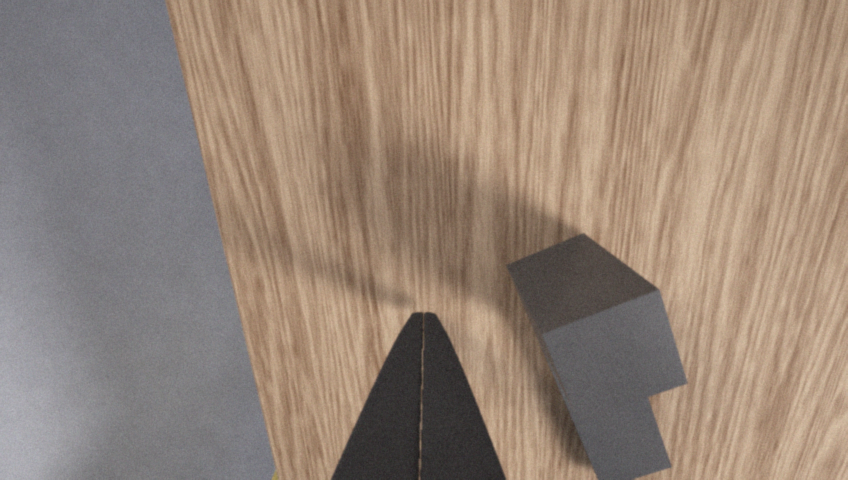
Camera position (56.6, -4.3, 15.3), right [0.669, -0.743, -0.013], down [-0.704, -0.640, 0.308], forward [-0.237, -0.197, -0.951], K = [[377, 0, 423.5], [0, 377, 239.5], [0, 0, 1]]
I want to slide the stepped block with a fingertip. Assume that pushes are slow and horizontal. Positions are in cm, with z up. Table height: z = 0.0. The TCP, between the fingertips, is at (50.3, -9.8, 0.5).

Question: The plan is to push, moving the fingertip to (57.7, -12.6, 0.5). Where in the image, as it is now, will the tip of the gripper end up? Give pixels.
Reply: (597, 239)

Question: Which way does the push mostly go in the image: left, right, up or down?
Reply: right

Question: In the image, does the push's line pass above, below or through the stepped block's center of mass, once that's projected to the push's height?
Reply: Above it

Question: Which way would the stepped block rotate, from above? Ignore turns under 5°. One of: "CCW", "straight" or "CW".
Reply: CW

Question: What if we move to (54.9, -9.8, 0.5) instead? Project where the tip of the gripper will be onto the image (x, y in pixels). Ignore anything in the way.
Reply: (498, 243)
